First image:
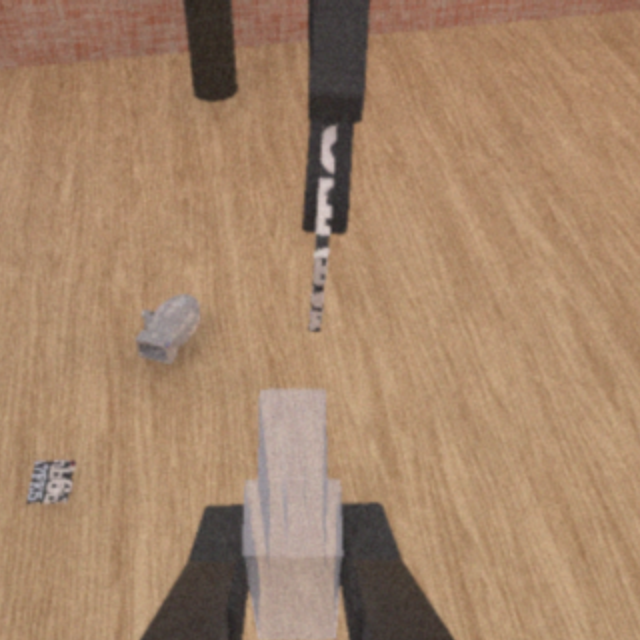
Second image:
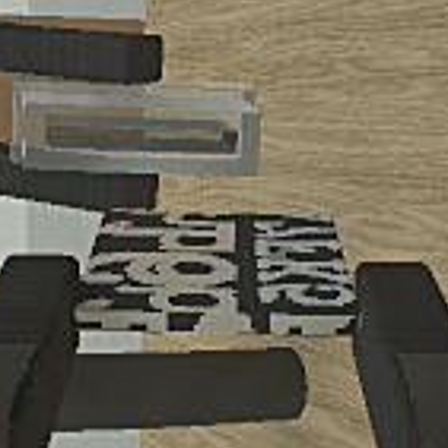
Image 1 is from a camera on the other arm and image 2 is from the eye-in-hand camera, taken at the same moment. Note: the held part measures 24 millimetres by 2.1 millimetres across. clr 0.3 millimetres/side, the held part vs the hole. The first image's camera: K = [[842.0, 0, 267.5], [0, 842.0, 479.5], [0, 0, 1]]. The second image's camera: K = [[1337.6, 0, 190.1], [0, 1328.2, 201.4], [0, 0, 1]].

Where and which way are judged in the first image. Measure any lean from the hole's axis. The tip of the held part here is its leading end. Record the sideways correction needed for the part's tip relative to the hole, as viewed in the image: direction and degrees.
Right, 4°
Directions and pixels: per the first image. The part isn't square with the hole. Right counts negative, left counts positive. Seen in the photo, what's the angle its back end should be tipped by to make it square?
4°
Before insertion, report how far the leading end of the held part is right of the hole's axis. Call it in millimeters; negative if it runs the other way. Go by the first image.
3.9
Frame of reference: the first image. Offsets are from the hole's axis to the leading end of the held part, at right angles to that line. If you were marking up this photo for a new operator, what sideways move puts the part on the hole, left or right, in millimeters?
Left, 3.9 mm
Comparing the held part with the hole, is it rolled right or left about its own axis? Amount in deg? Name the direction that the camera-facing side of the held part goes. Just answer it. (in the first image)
3 degrees right
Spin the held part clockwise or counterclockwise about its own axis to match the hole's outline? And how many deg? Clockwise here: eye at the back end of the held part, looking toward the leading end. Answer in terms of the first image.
3 degrees clockwise
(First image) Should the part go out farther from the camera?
No
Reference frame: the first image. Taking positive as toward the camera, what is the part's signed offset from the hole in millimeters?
-5.4 mm
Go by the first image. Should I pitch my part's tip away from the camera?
No.
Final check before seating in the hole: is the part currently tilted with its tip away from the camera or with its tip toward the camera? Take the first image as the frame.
It is tilted with its tip 8° away from the camera.
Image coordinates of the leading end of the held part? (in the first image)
[317, 297]
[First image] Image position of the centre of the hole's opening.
[294, 446]
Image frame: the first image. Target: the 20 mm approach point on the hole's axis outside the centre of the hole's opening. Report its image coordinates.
[294, 335]
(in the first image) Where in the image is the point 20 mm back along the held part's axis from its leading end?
[324, 198]
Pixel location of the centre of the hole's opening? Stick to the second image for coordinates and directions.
[143, 140]
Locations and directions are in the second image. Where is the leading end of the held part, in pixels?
[217, 221]
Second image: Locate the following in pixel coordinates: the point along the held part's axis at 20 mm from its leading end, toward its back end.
[216, 278]
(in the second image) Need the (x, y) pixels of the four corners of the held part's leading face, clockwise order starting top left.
[105, 209], [331, 213], [330, 232], [105, 228]
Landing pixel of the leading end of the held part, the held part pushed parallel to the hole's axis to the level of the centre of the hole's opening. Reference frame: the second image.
[183, 171]
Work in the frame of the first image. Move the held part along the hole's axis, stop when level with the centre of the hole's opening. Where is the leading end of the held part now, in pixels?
[321, 463]
